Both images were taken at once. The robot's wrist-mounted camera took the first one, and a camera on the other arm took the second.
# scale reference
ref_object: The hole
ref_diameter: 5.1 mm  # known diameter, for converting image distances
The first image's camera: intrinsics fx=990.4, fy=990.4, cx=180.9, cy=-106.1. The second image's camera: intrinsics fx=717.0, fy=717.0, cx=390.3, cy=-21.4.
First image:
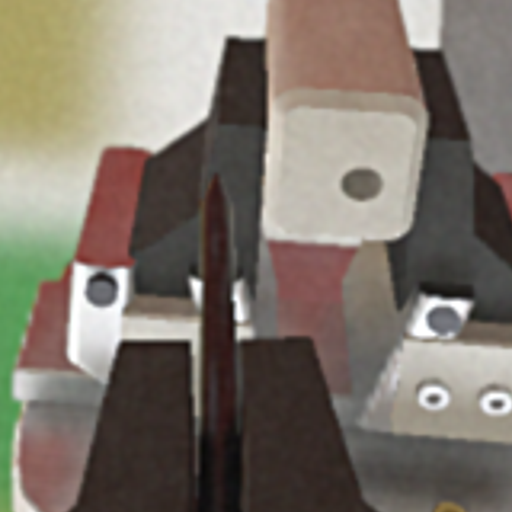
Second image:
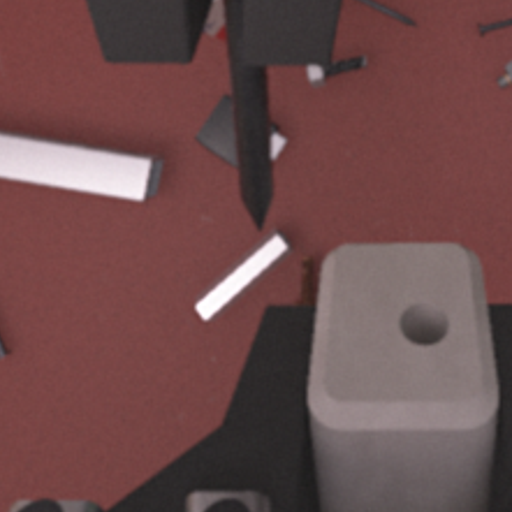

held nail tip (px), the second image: (259, 229)
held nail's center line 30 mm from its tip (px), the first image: (219, 425)
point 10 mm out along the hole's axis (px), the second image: (425, 253)
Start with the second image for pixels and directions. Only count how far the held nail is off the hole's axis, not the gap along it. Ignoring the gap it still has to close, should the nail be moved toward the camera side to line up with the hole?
Yes
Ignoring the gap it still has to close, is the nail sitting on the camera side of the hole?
No
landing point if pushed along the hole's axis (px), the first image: (219, 133)
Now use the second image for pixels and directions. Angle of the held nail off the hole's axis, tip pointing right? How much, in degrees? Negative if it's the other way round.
-2.8
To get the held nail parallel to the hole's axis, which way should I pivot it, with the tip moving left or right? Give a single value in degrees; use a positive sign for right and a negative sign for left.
2.8
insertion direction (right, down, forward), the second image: [0.01, 0.89, 0.45]
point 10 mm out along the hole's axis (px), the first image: (369, 245)
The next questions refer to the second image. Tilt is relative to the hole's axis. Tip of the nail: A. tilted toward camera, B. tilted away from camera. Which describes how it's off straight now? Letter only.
B
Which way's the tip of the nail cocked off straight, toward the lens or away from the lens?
Away
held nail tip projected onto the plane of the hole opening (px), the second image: (266, 276)
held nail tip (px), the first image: (216, 173)
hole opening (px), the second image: (424, 323)
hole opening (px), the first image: (362, 184)
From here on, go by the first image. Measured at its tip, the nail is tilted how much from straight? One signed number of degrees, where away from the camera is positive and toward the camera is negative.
-3.4°
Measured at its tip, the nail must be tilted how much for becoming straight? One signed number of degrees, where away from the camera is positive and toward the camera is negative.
+3.4°
